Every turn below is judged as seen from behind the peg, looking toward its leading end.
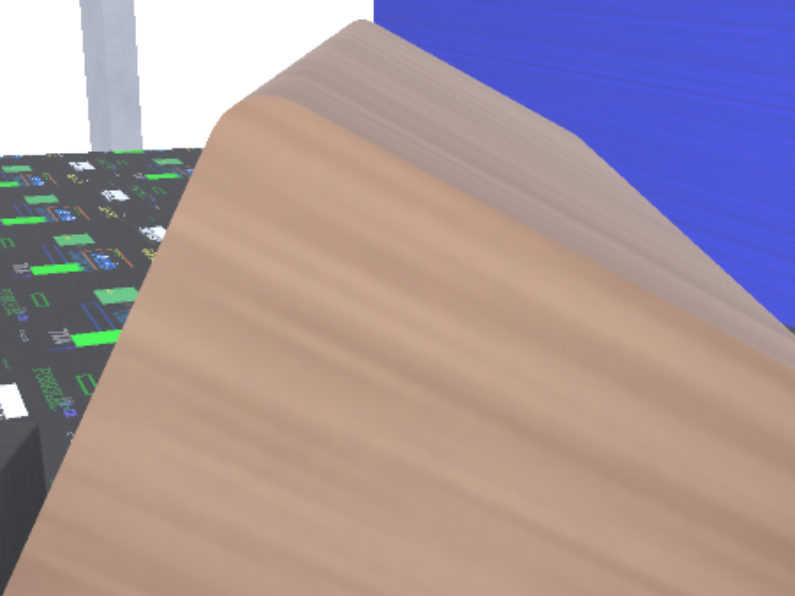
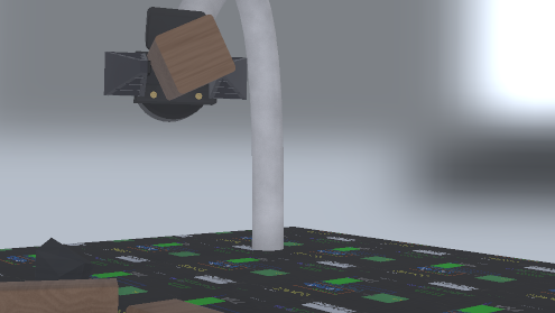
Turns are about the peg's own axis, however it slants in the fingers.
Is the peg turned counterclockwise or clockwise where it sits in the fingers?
clockwise
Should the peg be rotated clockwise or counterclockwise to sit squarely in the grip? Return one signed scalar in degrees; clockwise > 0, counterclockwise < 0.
-26
